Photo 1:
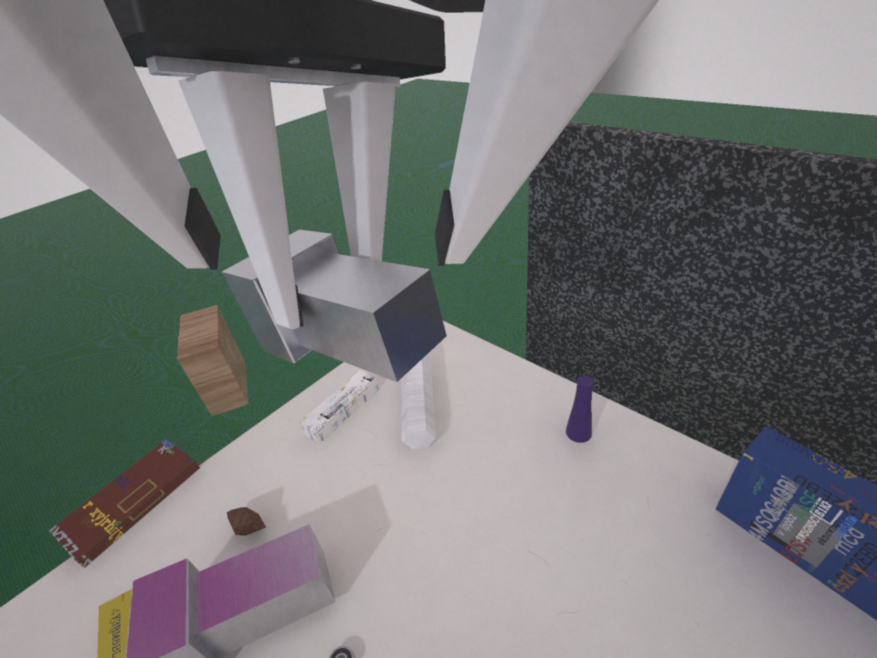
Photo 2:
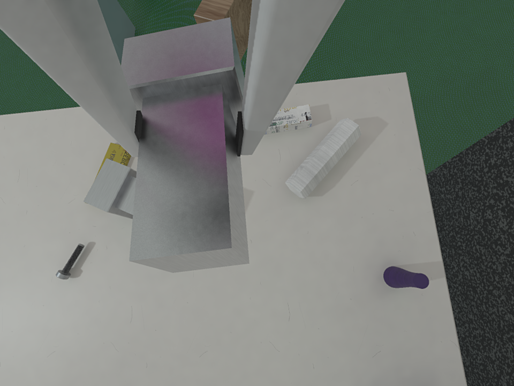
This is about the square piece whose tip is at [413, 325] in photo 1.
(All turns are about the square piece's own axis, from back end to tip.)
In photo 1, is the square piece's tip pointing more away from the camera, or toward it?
Toward
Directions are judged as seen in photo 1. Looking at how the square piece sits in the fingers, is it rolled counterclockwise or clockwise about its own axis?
Counterclockwise
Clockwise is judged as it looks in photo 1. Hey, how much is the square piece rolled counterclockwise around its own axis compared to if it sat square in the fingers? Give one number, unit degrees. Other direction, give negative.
+15
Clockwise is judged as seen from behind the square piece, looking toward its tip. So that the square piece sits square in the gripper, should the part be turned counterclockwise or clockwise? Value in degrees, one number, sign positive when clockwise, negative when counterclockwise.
-15
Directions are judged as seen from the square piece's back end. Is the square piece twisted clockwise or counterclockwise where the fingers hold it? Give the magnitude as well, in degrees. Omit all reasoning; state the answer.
Clockwise, 15°
